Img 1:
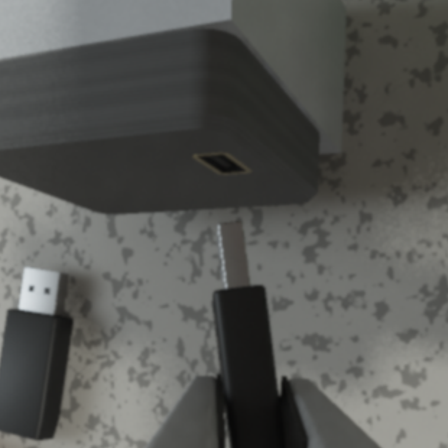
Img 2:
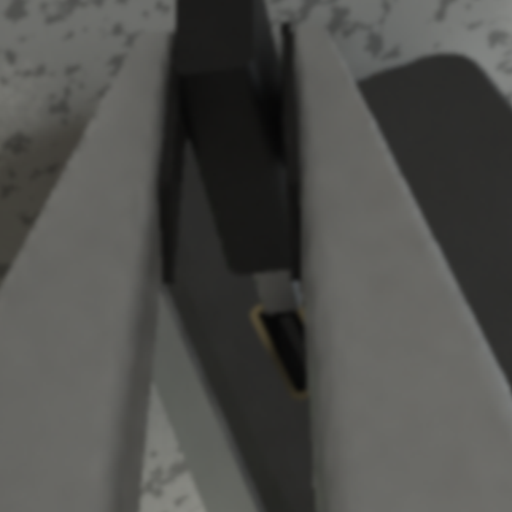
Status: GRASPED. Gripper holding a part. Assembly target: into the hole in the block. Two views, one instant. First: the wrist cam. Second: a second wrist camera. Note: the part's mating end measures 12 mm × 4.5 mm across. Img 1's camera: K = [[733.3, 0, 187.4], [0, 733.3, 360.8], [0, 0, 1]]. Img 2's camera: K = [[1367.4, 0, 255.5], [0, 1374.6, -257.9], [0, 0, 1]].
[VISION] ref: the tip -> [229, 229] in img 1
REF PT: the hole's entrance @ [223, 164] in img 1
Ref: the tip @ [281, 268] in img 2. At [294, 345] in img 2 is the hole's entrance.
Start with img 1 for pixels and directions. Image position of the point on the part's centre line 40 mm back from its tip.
[255, 445]
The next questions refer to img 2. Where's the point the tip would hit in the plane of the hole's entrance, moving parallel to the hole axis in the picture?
[281, 324]
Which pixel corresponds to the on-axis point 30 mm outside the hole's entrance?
[294, 186]
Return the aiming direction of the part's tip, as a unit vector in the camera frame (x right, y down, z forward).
[0.17, 0.81, 0.57]
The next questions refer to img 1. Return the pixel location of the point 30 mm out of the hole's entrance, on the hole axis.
[217, 329]
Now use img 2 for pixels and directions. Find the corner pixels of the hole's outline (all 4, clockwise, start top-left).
[255, 312], [291, 298], [334, 379], [296, 395]
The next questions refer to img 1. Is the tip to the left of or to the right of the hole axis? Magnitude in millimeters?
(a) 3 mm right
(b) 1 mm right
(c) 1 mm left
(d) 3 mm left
b
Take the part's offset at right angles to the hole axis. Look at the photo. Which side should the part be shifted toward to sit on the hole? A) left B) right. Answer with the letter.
A
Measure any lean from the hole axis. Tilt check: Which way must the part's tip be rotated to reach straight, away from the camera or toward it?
The tip must be rotated 2.9° toward the camera.
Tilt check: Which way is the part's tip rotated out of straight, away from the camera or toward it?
The tip is rotated 2.9° away from the camera.
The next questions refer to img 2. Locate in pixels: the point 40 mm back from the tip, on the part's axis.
[224, 52]
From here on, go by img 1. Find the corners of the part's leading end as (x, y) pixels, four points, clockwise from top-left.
[217, 223], [242, 220], [239, 235], [216, 237]
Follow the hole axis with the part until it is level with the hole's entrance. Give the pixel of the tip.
[230, 168]
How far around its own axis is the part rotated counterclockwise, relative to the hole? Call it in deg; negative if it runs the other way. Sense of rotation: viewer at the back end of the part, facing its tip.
-23.1
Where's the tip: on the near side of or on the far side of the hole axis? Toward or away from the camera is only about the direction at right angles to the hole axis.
far side
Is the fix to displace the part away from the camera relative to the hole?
No
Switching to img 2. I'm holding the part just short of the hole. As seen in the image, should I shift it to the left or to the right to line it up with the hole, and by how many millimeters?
To the right, 2 mm
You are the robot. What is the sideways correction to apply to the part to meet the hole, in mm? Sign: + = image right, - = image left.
+2 mm
